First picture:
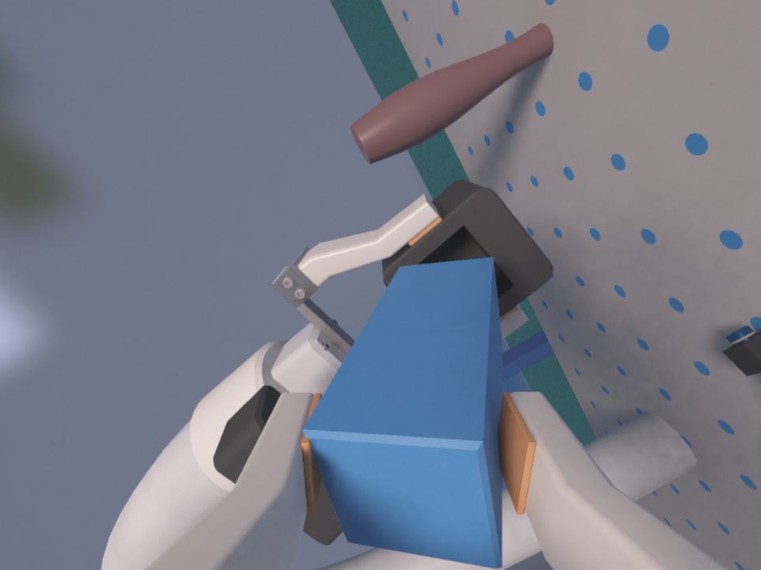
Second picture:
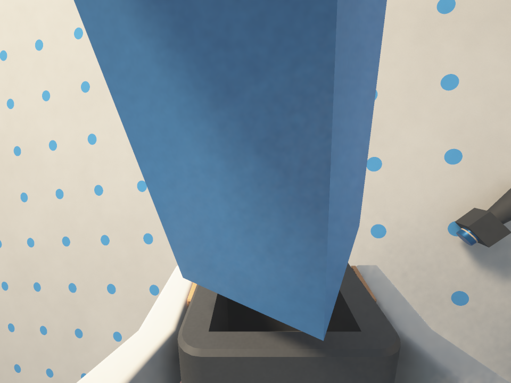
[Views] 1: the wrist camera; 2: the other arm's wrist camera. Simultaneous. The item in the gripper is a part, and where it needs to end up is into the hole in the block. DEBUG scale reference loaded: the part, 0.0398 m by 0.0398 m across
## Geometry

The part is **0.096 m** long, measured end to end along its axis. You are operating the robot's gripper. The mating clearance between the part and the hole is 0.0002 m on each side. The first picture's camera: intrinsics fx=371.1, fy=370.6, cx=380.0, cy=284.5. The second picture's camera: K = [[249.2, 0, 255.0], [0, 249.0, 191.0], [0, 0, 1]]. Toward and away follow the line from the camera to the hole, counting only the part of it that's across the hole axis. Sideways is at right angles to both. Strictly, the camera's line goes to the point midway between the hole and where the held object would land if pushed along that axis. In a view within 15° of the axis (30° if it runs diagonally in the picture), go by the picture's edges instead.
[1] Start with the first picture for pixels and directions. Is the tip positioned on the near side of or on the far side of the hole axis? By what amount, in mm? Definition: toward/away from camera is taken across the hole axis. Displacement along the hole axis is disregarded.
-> 0 mm
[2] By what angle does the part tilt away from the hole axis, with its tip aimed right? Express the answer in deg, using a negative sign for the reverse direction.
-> +18
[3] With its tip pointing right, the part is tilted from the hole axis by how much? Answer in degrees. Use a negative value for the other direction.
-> +18
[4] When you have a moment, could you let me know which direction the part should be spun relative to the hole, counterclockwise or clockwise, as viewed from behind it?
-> Counterclockwise
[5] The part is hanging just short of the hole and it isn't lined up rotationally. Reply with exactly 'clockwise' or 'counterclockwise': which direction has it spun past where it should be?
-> clockwise
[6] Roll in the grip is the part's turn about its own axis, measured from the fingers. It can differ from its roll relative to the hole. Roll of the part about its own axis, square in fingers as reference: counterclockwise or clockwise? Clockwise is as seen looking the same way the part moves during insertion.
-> counterclockwise
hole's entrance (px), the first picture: (456, 283)
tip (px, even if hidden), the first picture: (451, 301)
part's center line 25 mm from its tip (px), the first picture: (444, 332)
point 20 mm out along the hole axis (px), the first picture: (466, 299)
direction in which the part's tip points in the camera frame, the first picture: [0.28, -0.44, 0.86]
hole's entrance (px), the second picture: (278, 285)
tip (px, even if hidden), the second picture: (277, 253)
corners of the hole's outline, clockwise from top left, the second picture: (226, 256), (321, 256), (361, 331), (208, 331)
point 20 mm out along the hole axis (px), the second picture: (279, 230)
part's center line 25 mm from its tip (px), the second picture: (270, 181)
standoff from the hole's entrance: 15 mm
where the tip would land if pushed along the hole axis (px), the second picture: (276, 296)
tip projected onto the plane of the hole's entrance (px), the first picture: (445, 289)
